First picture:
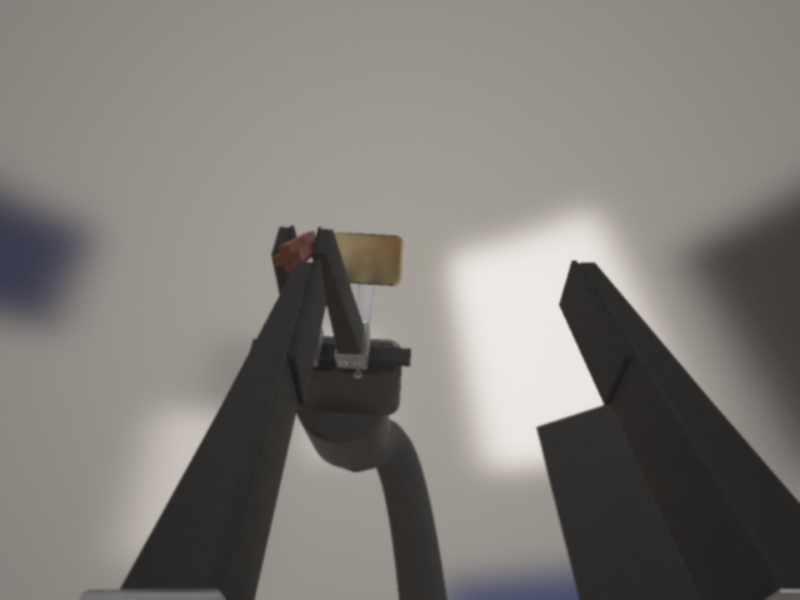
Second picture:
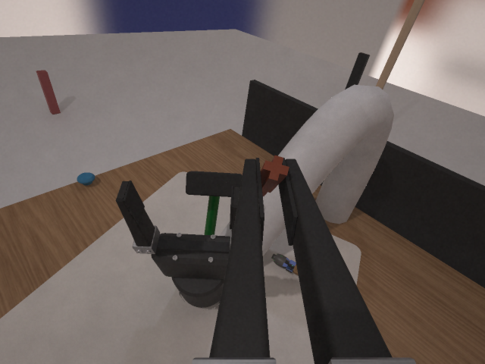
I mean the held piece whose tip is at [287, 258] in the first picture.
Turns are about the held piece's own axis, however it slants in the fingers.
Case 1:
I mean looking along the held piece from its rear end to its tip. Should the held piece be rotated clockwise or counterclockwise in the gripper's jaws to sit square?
Counterclockwise
